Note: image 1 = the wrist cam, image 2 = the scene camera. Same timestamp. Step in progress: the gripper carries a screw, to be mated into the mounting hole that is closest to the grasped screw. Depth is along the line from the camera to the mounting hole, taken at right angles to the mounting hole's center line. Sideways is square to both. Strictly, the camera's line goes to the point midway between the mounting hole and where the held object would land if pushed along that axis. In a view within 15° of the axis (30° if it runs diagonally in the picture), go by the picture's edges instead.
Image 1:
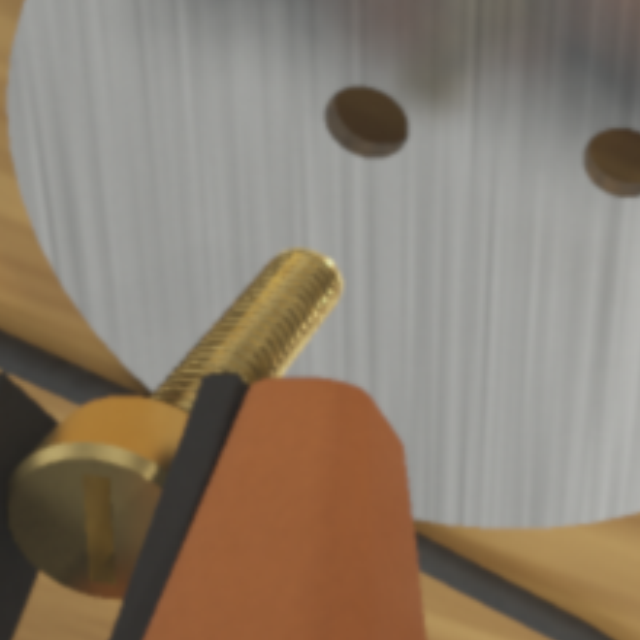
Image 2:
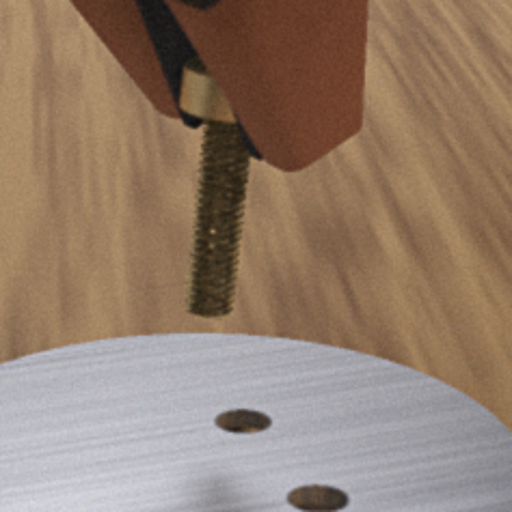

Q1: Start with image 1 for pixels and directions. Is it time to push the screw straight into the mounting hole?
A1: Not yet. Swing the screw's tail end 4 degrees right and 5 degrees to the far side, pivoting on its tip. Shift the screw 3 mm left and 4 mm to the near side. Then push it straight in.
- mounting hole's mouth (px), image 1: [366, 122]
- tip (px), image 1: [305, 279]
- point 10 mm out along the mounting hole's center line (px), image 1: [322, 184]
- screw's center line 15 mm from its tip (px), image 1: [214, 390]
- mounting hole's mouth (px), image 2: [243, 421]
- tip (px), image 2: [207, 311]
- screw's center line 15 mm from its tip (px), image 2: [221, 188]
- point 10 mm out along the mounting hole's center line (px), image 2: [245, 346]
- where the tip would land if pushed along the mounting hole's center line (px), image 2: [205, 429]
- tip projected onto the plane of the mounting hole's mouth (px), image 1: [375, 175]
